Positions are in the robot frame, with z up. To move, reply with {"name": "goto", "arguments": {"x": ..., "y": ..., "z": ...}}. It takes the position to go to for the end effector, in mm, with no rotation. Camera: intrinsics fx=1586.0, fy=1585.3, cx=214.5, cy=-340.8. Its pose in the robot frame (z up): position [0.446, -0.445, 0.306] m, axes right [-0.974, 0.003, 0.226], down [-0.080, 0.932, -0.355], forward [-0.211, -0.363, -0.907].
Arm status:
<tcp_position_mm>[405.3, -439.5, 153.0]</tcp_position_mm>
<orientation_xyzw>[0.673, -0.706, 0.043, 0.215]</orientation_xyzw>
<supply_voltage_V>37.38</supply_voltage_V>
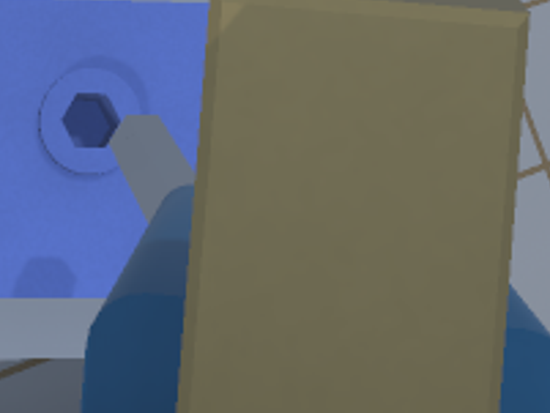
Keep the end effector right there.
{"name": "goto", "arguments": {"x": 405.3, "y": -439.5, "z": 153.0}}
